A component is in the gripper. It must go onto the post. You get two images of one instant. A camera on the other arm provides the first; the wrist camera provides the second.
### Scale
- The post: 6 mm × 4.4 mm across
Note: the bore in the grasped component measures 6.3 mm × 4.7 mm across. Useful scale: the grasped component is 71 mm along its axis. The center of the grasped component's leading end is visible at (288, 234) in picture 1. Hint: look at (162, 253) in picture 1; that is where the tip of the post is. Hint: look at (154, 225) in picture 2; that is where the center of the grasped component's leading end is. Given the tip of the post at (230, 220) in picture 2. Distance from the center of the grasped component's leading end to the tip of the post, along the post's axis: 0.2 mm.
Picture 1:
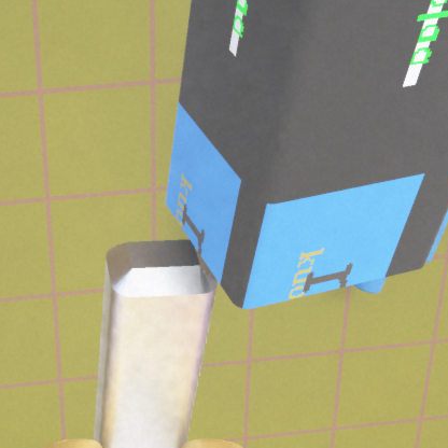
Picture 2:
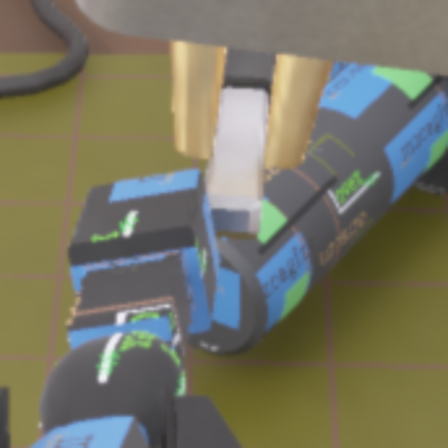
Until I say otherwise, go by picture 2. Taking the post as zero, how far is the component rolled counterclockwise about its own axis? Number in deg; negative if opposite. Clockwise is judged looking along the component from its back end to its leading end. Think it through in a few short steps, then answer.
Across its leading end, its midline runs from (96, 234) to (211, 215)
Matched to the post, that would run from (95, 221) to (212, 229)
So it's rolled about 14° counterclockwise
Answer: 14

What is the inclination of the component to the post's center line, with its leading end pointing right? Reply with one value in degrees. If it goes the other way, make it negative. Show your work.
Leading end at (154, 225)
50 mm back along its center line: (110, 410)
If it were straight, that would be at (110, 411)
The difference has a component of 0.5 px left
At about 13.13 px/mm, that's 0.5 / 13.13 = 0.0 mm
Its back end leans asin(0.0 / 50) = 0° that way
Answer: 0

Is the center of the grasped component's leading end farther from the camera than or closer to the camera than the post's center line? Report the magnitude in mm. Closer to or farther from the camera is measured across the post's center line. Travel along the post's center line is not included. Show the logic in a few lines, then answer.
Picture 2: leading end at (154, 225), post at (230, 220)
Picture 1: leading end at (288, 234), post at (162, 253)
Let g be the gap along the axis, d the offset away from picture 2's camera, and s the offset to the right in picture 2
s ≈ -7.2 mm
In picture 2 it looks 1.4 mm out along the axis: 0.28 g + 0.96 d + 0.05 s = 1.4
In picture 1 it looks 1.9 mm out along the axis: 0.76 g + 0.65 d - 0.09 s = 1.9
Solving: g = 0.1 mm, d = 1.8 mm
Answer: Farther, 1.8 mm

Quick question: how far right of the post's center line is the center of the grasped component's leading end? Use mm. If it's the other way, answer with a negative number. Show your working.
Leading end at (154, 225), post at (230, 220)
Gap along the axis ≈ 0.2 mm
Pushed straight on, it lands at (154, 224)
Its miss has a component of 73.8 px left
Scale that way ≈ 10.28 px/mm
Offset = 73.8 / 10.28 = 7.2 mm
Answer: -7.2
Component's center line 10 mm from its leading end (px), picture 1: (331, 75)
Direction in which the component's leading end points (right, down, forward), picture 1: [-0.01, 0.72, 0.69]
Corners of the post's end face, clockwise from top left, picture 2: (211, 208), (249, 210), (248, 232), (210, 229)
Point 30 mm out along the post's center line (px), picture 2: (218, 319)
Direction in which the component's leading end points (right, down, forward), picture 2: [0.10, -0.20, 0.98]
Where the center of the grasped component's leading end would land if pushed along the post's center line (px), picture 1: (288, 236)

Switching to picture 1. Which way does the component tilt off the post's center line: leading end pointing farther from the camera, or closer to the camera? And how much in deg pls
0°
